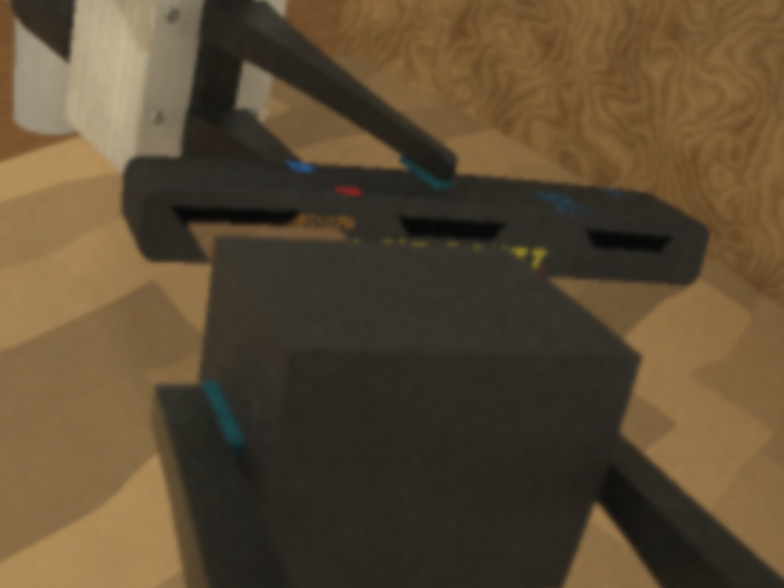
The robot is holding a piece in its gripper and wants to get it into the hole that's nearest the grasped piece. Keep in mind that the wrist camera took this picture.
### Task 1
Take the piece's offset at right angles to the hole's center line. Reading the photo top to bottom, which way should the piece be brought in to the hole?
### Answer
Toward the bottom

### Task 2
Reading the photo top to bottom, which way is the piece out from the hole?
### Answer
Toward the top

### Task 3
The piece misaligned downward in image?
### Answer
No

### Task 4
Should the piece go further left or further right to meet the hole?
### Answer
right
